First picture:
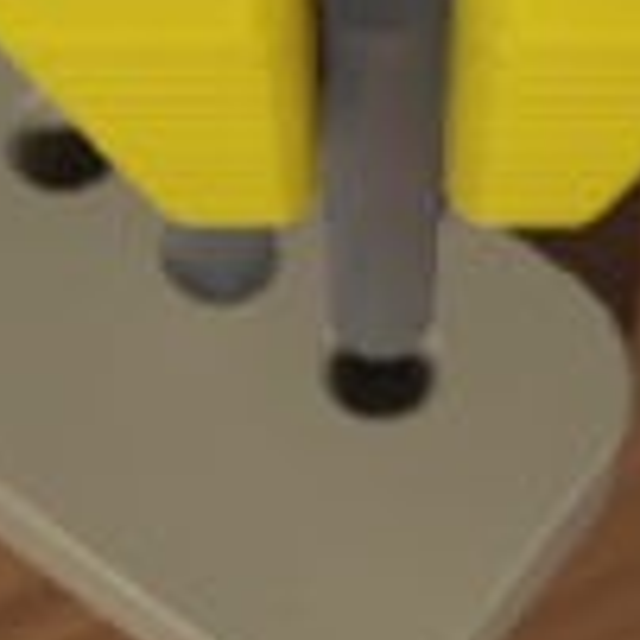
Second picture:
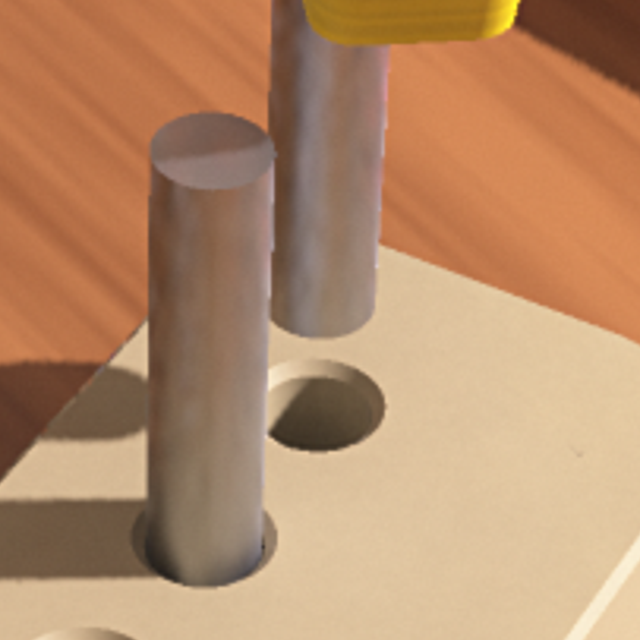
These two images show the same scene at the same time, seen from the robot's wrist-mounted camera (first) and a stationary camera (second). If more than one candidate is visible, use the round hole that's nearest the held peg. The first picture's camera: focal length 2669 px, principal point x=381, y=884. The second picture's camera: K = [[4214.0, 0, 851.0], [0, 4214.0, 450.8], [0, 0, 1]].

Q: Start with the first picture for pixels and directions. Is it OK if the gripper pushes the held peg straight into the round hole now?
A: Yes. It's lined up and straight, so slide it straight in.
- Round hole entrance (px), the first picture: x=381, y=362
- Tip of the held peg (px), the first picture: x=381, y=309
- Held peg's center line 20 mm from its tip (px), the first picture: x=381, y=130
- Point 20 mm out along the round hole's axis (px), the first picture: x=380, y=200
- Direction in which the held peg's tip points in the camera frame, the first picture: [0.00, 0.21, 0.98]
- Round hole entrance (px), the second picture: x=315, y=404
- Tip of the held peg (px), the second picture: x=318, y=302
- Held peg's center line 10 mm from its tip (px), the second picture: x=325, y=148
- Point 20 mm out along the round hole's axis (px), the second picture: x=328, y=100
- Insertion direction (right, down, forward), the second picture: [-0.12, 0.73, 0.67]
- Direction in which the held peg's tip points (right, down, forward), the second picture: [-0.12, 0.74, 0.67]
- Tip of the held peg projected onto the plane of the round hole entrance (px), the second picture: x=314, y=404
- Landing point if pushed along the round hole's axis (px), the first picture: x=382, y=361
